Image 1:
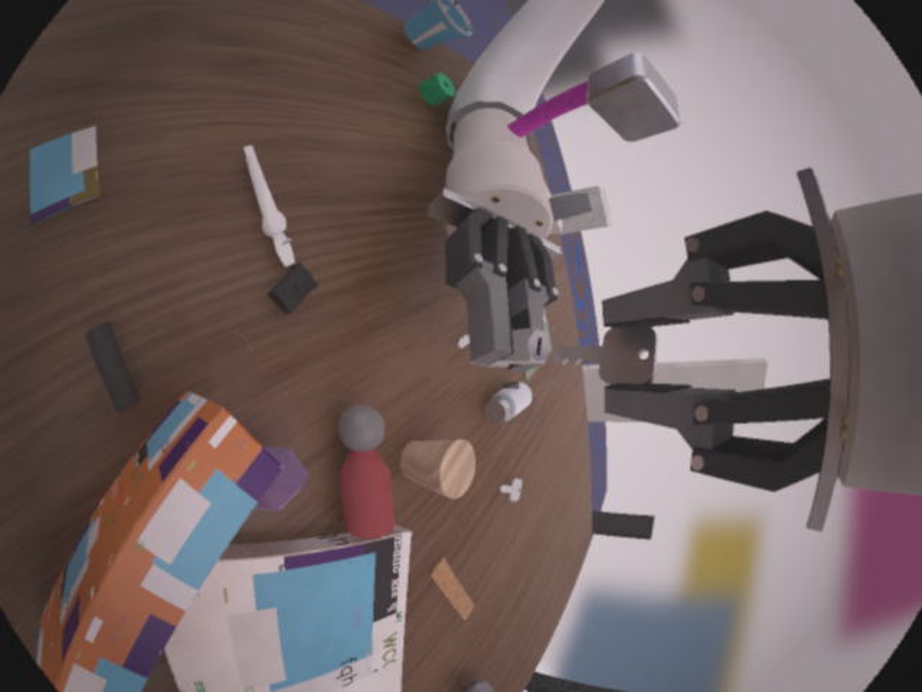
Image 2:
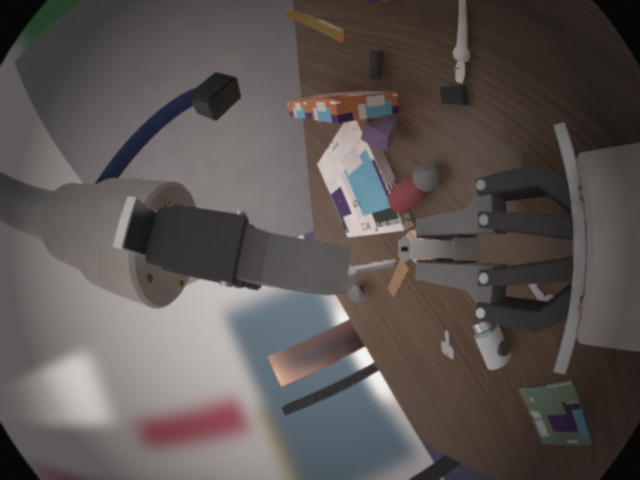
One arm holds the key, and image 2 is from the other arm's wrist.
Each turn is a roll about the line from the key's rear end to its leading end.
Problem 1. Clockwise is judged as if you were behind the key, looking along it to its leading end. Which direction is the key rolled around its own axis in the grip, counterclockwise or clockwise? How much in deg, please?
Clockwise, 19°

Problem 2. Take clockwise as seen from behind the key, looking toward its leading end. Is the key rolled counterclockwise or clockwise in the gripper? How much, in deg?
Clockwise, 19°

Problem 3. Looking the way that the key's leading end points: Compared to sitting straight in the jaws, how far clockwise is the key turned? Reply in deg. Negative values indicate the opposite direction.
19

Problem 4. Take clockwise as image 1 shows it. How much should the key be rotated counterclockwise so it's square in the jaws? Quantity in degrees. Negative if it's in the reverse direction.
19

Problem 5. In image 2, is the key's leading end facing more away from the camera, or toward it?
Away
